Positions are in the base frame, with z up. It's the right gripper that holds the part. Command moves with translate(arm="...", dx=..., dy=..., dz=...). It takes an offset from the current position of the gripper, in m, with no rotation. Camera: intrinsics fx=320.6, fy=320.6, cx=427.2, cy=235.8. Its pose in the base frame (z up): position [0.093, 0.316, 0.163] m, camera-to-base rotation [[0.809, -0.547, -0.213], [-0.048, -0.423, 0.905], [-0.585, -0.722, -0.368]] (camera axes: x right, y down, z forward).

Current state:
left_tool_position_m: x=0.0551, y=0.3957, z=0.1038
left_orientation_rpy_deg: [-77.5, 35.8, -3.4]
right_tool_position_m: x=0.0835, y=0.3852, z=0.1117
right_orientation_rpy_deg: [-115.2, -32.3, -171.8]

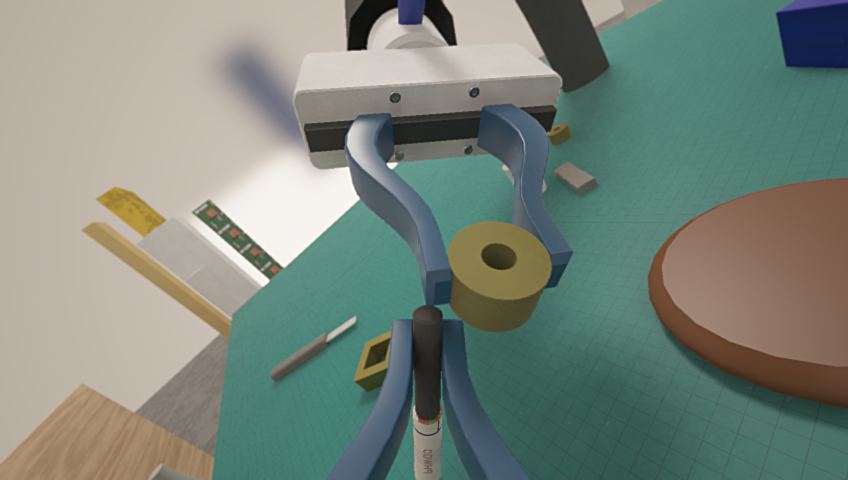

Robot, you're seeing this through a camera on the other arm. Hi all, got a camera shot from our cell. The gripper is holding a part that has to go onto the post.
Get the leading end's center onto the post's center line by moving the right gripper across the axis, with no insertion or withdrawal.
translate(arm="right", dx=-0.0148, dy=-0.0028, dz=0.0107)

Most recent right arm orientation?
[-115.2, -32.3, -171.8]
